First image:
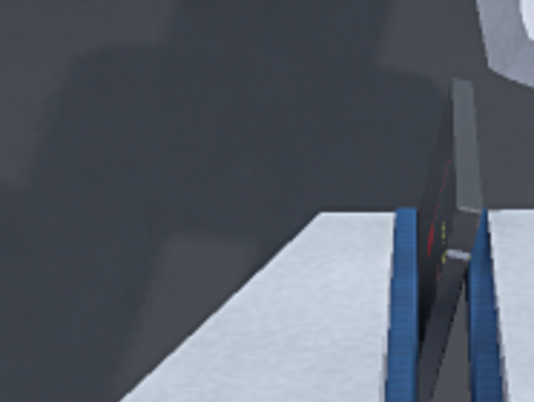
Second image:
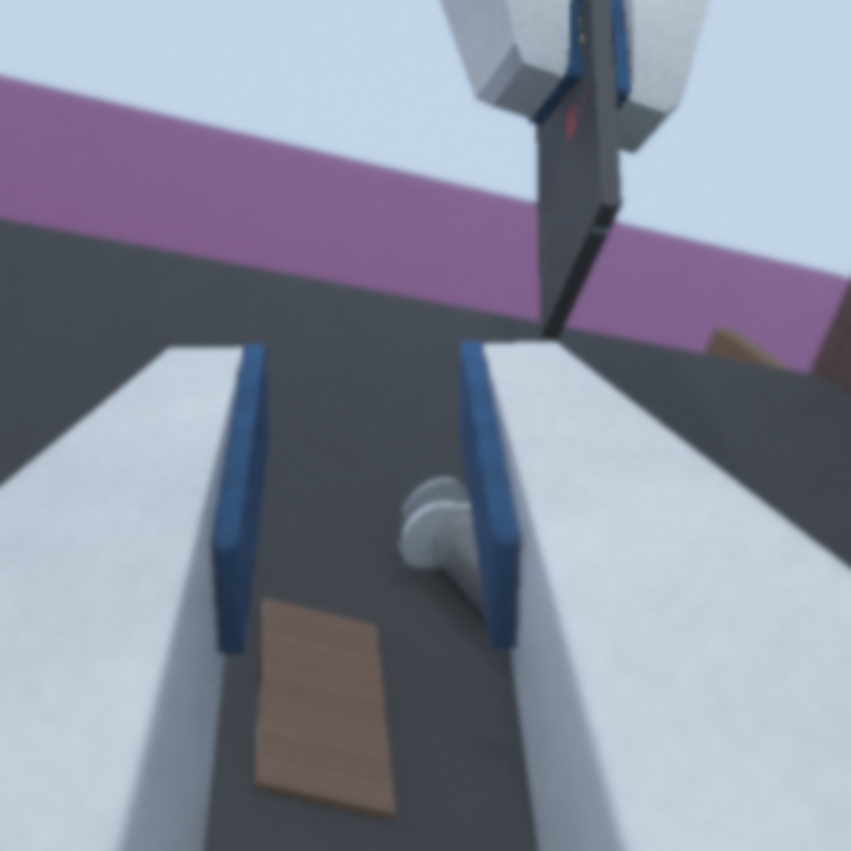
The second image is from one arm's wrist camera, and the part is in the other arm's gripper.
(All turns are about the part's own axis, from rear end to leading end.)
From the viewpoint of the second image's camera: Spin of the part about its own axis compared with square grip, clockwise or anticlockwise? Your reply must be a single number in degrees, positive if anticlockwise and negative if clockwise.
14
